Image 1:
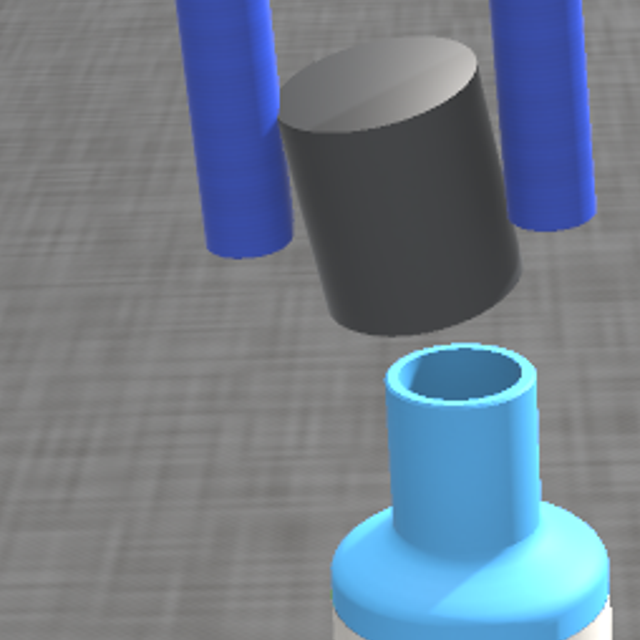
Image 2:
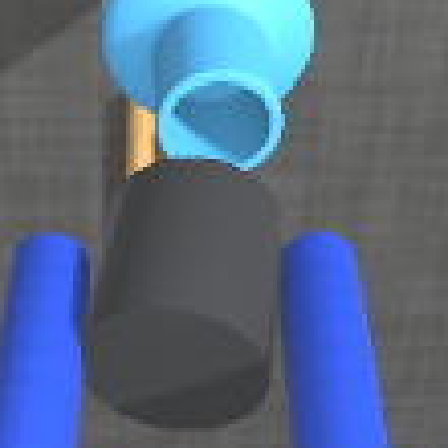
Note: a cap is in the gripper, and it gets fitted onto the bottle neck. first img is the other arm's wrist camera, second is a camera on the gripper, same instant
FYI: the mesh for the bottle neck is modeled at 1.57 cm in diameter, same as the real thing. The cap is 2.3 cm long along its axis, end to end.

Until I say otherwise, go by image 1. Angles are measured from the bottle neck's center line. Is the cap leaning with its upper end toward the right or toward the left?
Its upper end is leaning toward the left.
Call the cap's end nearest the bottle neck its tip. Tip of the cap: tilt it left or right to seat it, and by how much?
Left by 9.8°
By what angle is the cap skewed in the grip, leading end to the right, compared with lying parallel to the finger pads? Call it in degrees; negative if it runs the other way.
7.5
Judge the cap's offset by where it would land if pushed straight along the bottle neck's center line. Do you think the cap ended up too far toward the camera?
Yes
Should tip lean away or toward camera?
toward
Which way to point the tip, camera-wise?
Toward the camera.
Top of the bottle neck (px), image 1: (460, 373)
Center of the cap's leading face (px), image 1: (424, 284)
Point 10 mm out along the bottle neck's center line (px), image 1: (455, 285)
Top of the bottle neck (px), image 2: (219, 126)
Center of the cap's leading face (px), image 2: (199, 220)
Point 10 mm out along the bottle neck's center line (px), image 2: (225, 174)
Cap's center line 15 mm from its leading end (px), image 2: (182, 316)
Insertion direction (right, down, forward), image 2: [-0.01, -0.57, 0.82]
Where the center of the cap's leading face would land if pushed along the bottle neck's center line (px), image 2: (193, 159)
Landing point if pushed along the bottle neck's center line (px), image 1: (430, 395)
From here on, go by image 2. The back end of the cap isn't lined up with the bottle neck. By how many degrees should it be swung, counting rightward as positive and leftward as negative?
+10.3°
